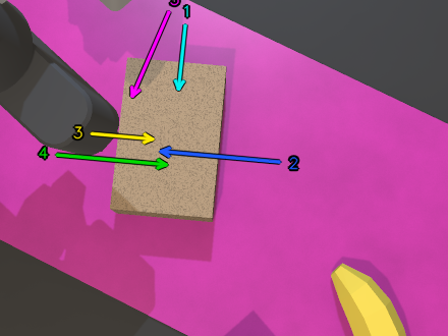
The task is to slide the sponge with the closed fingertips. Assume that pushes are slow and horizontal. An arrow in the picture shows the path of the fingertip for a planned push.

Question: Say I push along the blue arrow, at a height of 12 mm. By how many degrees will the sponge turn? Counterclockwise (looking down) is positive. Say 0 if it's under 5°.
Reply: -17

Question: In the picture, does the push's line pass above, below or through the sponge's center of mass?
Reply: Below it

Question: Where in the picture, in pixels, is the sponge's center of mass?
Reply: [170, 141]

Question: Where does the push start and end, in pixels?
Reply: From [279, 161] to [161, 151]
